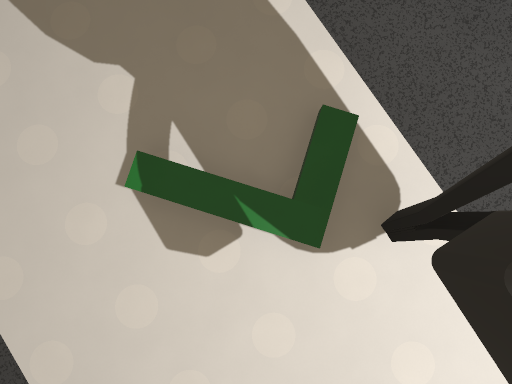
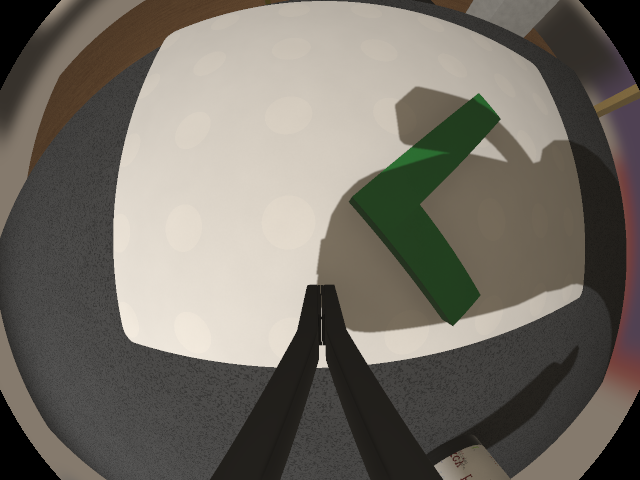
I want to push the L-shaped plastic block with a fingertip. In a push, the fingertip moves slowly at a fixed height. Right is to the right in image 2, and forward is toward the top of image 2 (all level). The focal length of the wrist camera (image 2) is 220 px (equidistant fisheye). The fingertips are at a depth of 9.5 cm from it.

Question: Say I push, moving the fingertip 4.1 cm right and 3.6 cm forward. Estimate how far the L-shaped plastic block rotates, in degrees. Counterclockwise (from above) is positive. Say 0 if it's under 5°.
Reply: 0
